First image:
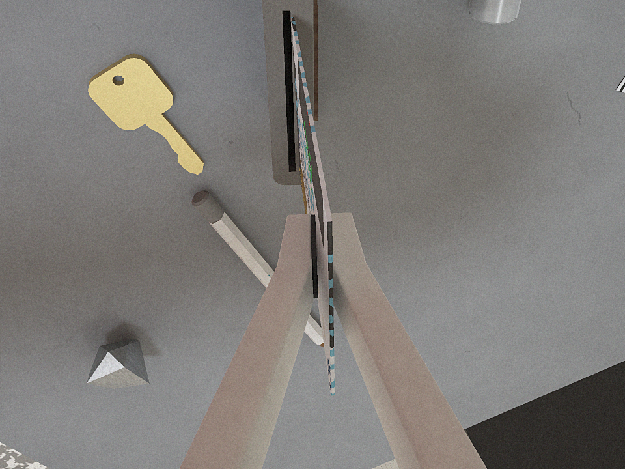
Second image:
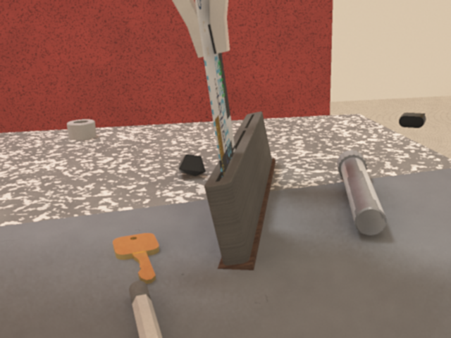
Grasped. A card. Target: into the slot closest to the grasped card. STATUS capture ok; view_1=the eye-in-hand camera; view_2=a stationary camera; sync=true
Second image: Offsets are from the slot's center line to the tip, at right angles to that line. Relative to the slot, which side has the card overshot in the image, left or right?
Right
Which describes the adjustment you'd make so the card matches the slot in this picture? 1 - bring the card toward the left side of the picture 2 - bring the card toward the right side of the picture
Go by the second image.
1
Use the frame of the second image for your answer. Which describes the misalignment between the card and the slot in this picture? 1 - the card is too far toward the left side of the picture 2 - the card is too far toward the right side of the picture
2
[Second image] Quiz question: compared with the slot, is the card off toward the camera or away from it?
Toward it
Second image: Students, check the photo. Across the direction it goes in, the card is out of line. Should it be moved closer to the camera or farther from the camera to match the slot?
Farther
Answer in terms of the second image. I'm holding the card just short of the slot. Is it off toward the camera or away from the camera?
It's off toward the camera.
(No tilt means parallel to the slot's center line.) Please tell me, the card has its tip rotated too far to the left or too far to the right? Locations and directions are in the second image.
Too far to the left.
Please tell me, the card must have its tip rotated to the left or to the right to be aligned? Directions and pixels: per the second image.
To the right.
